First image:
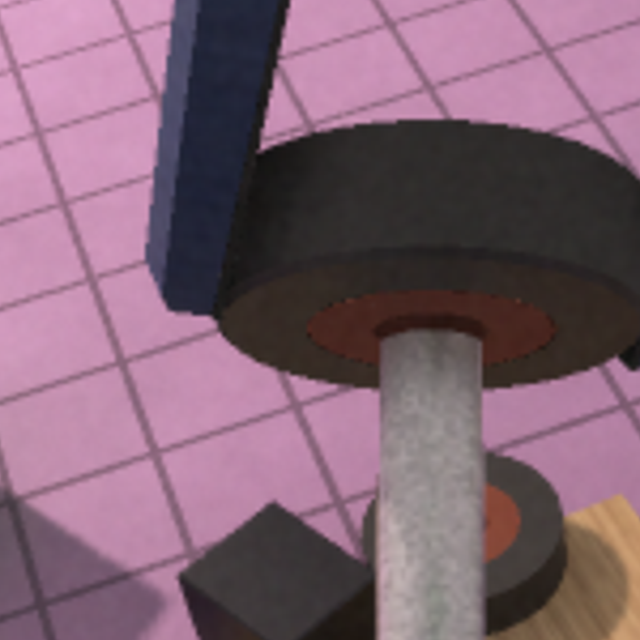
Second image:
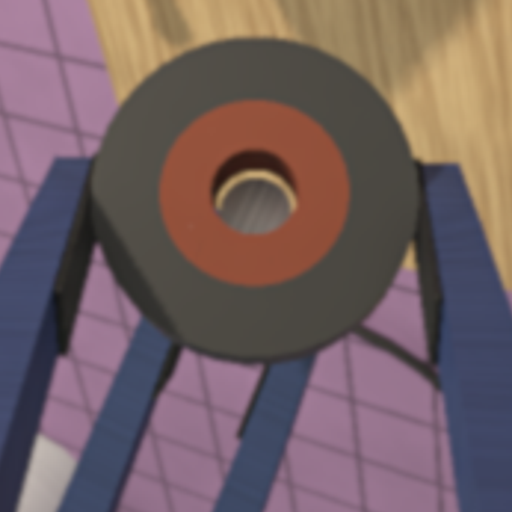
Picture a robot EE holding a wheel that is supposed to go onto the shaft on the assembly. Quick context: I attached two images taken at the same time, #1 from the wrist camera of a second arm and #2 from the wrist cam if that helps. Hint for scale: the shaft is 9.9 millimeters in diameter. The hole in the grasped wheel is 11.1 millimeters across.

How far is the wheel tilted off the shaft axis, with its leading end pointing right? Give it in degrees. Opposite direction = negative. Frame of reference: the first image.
0
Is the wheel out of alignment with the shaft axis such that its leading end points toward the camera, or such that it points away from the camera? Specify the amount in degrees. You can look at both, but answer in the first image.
0°
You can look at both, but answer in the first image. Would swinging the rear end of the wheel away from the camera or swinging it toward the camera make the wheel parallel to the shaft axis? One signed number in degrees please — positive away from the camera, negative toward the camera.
0
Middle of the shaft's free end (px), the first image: (430, 346)
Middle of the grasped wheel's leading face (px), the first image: (431, 332)
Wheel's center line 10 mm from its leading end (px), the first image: (431, 232)
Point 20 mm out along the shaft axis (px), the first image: (430, 149)
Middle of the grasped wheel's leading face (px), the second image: (255, 211)
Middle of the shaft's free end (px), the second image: (255, 212)
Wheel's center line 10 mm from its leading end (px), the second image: (254, 195)
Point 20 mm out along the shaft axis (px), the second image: (252, 179)
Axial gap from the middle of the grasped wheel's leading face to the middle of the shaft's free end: 1 mm
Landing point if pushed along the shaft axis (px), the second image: (256, 213)
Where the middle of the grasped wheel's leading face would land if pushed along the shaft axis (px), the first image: (431, 346)
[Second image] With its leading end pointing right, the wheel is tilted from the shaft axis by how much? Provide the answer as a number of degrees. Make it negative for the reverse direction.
0
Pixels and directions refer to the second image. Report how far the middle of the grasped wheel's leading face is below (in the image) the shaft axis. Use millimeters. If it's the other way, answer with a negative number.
0
